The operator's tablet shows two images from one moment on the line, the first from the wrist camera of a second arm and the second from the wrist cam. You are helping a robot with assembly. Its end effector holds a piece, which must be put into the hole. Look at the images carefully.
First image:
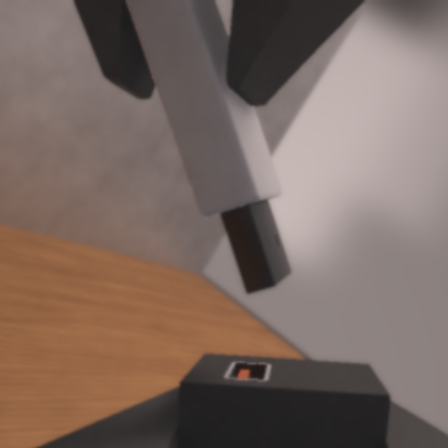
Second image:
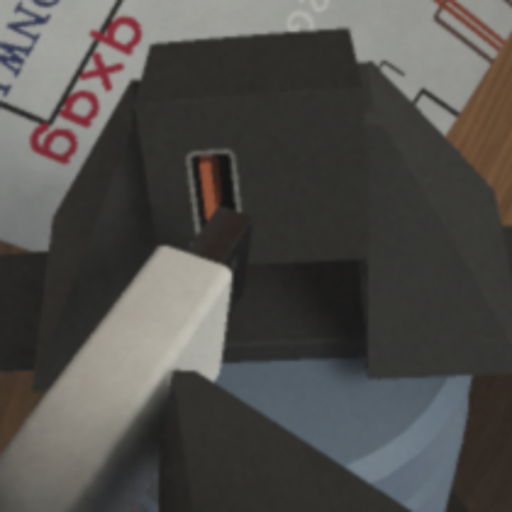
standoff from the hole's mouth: 13.3 mm
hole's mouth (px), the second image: (215, 198)
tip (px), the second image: (231, 249)
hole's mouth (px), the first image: (248, 370)
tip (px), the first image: (270, 283)
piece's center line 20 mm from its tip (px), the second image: (160, 355)

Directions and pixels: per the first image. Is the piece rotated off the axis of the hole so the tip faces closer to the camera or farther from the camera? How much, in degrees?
3.4° farther

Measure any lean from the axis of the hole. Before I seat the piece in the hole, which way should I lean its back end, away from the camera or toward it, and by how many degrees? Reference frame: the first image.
Away from the camera, by 3.4 degrees.
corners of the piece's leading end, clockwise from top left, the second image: (218, 203), (254, 215), (244, 293), (210, 281)

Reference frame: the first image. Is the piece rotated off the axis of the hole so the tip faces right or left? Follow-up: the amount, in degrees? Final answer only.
20.7° right

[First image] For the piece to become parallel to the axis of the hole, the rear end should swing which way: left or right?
right

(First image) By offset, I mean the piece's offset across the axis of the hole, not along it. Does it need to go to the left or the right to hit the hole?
left

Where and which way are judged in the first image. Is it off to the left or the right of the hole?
right
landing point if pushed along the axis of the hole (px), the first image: (265, 372)
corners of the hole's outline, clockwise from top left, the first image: (235, 362), (267, 364), (264, 380), (227, 378)

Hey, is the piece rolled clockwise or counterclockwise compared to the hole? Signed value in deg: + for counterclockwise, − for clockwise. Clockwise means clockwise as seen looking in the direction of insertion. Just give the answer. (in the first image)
-12.1

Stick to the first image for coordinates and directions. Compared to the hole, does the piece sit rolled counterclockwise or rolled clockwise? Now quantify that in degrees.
12.1° clockwise

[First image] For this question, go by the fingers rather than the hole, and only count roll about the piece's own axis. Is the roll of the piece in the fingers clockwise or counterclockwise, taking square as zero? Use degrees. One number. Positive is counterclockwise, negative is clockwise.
3.0
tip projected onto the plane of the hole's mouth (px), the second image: (235, 197)
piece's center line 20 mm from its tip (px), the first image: (227, 154)
